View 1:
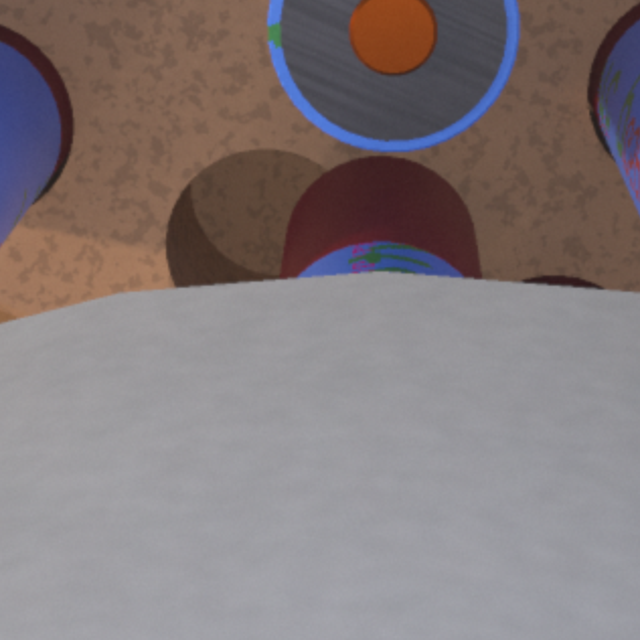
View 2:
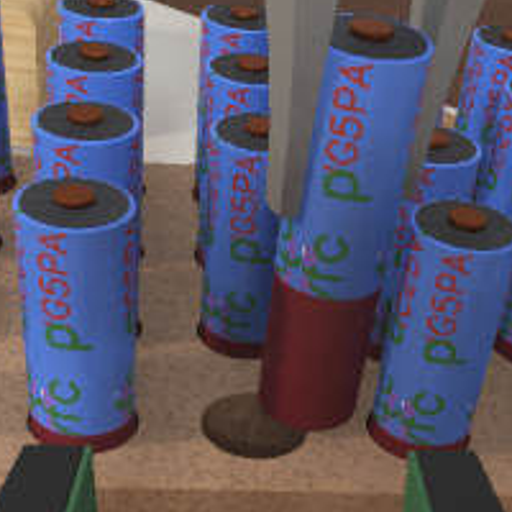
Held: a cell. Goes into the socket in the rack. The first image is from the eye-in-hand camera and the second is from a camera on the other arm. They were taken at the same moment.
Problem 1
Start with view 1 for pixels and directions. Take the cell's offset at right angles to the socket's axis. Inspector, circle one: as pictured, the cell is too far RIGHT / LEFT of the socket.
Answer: Right

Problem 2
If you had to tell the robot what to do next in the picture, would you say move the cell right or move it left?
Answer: I'd say move it left.

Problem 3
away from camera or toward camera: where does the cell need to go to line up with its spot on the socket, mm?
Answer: away from camera, 2 mm

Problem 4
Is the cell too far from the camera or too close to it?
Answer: Too close to the camera, by 2 mm.

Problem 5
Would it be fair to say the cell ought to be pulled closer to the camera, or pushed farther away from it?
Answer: pushed
